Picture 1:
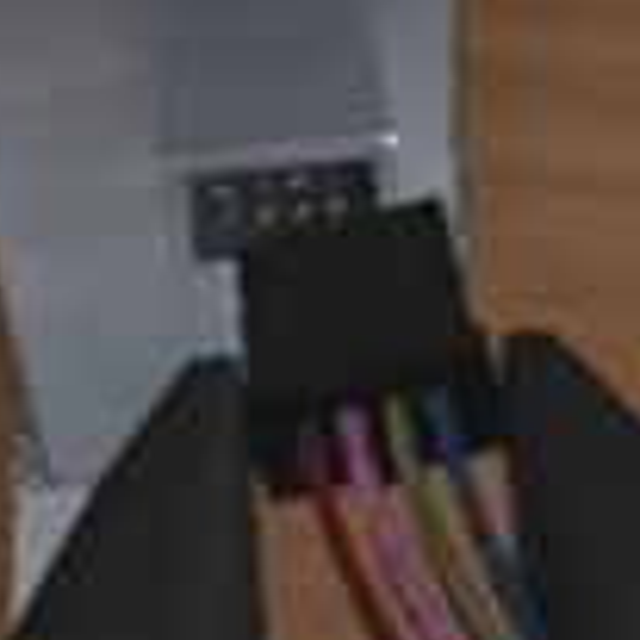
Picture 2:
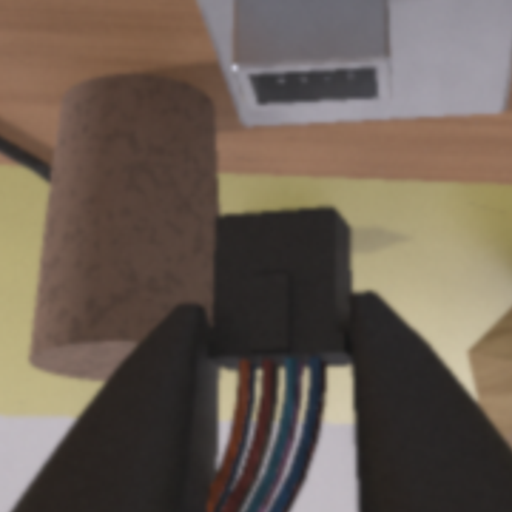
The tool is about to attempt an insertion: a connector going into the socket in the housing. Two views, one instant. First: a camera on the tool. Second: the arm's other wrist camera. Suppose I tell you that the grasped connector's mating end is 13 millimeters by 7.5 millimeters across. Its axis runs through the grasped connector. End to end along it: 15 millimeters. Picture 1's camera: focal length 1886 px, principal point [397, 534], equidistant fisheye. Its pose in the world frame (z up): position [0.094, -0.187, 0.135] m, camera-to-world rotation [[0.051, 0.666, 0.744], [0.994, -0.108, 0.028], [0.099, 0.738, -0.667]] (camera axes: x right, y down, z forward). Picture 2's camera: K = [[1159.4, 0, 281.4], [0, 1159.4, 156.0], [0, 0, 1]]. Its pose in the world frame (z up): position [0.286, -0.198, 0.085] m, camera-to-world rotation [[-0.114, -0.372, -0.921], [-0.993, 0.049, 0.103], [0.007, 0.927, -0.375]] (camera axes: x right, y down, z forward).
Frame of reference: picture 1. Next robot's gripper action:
Tilt the connector's back end 2.2° further from the camera, pivoting on its leading end. Roll it 9.3° clockwise, as seen from its back end. Shift the connector 0.004 m to the left and 0.005 m further from the camera. Then slide it straight in.

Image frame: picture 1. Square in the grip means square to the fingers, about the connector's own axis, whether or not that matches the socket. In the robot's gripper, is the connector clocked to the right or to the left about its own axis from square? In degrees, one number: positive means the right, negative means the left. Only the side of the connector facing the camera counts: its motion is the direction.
-9.4
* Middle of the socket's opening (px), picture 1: [283, 211]
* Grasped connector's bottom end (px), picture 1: [350, 263]
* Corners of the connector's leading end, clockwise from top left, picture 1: [233, 242], [440, 190], [464, 283], [265, 332]
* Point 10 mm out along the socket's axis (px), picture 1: [291, 305]
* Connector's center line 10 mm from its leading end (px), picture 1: [367, 367]
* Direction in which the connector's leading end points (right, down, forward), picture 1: [-0.11, -0.71, 0.69]
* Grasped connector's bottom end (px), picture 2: [284, 219]
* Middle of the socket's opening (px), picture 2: [314, 86]
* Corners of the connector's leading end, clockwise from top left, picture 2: [215, 213], [335, 204], [351, 224], [236, 233]
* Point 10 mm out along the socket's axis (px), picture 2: [316, 174]
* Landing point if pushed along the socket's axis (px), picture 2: [283, 109]
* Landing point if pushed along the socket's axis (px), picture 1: [335, 142]
